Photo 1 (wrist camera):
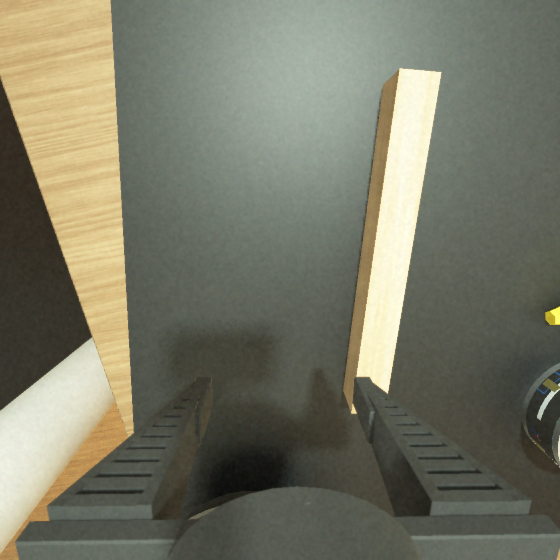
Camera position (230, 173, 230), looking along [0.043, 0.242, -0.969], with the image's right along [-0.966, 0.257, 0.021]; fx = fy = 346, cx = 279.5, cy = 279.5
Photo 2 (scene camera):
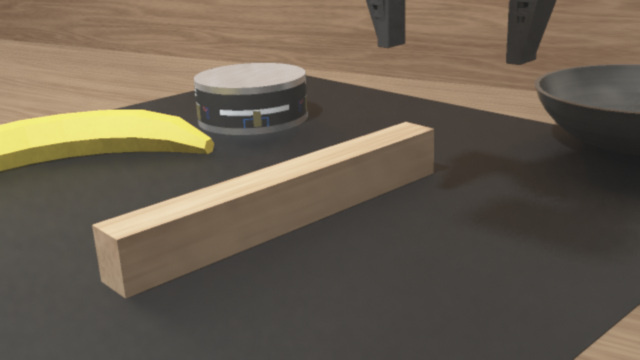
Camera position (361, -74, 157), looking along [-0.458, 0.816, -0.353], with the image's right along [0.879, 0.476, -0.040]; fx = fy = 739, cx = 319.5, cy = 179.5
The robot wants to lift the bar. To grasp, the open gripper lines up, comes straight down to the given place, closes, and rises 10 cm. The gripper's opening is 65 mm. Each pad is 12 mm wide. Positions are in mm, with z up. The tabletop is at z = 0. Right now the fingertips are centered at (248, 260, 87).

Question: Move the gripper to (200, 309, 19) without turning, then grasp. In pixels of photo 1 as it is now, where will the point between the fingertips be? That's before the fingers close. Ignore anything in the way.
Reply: (366, 380)

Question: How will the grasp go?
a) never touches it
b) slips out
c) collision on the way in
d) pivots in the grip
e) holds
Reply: e

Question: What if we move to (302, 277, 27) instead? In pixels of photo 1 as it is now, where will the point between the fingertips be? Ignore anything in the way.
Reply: (207, 380)

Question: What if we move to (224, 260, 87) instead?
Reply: (334, 377)
